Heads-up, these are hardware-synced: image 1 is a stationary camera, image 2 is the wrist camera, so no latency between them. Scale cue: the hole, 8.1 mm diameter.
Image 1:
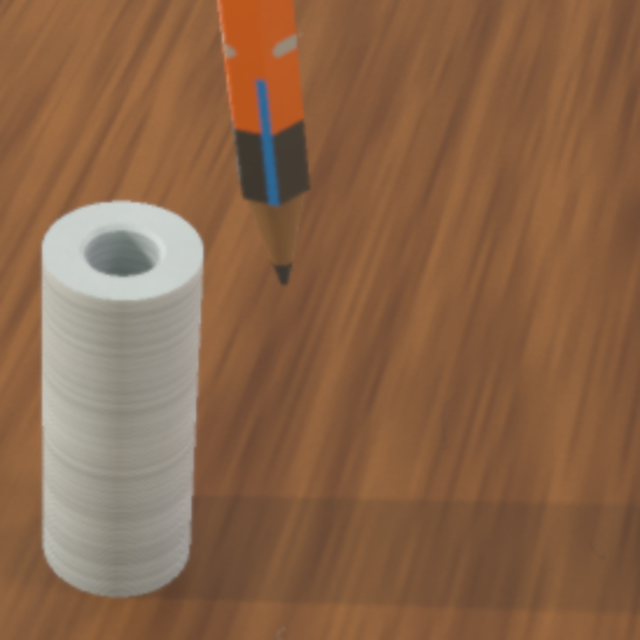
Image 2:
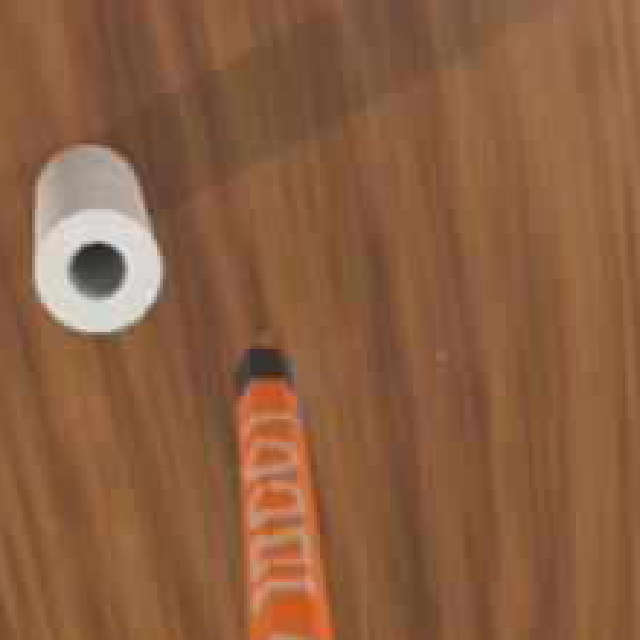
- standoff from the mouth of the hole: 8 mm
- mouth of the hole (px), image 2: [98, 272]
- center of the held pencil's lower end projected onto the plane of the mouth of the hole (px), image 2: [250, 308]
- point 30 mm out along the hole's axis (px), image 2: [108, 347]
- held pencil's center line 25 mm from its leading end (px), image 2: [269, 417]
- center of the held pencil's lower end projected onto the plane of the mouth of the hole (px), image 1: [280, 341]
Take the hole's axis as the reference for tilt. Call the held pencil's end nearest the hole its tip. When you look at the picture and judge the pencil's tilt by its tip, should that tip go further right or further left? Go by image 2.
The tip should go further left.
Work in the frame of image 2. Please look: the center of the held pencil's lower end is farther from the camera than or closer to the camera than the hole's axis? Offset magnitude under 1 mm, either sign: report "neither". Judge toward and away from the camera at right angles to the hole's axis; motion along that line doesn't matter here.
farther
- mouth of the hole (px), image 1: [122, 249]
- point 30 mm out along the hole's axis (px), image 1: [127, 12]
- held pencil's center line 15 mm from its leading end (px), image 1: [272, 166]
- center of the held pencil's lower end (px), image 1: [284, 282]
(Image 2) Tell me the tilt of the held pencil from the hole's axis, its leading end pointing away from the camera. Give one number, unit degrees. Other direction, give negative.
-4
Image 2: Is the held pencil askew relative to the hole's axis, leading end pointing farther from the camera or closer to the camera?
closer
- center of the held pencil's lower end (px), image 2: [259, 326]
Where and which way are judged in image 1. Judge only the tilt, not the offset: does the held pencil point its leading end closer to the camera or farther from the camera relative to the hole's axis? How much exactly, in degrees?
3° farther
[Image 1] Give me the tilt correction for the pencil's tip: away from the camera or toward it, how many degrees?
Toward the camera, 3°
